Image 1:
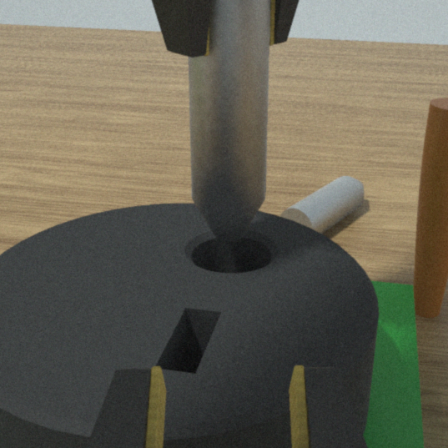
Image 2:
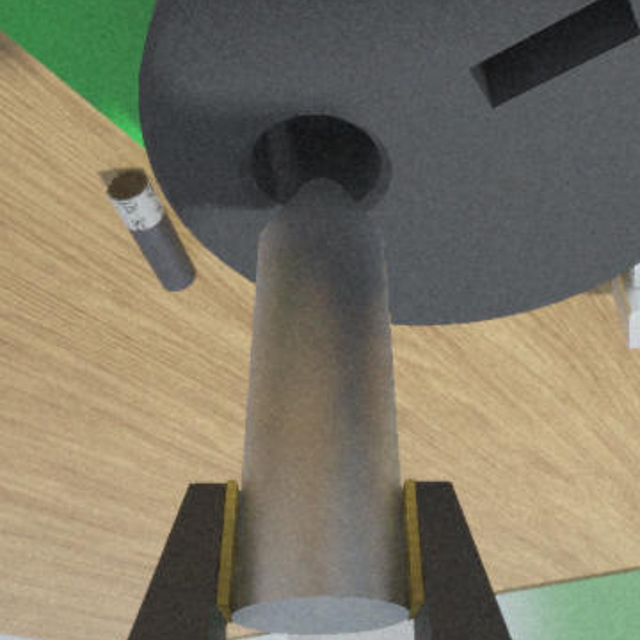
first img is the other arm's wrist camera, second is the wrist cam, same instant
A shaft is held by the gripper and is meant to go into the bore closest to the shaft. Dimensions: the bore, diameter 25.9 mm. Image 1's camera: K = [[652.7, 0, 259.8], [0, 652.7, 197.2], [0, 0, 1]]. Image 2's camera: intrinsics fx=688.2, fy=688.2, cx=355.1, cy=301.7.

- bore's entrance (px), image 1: (231, 249)
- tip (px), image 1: (228, 235)
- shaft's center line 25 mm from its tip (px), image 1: (228, 160)
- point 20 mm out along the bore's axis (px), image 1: (231, 191)
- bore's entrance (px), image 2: (315, 174)
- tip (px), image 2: (322, 194)
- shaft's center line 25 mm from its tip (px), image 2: (321, 300)
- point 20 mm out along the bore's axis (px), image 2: (314, 253)
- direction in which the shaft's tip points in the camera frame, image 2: [-0.03, -0.81, 0.58]
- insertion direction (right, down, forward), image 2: [-0.02, -0.81, 0.58]
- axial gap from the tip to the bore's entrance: 5.4 mm
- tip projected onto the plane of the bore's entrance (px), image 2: (322, 174)
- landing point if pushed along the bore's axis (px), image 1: (228, 250)
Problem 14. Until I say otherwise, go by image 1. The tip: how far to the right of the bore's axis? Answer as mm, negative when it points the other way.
-0.9
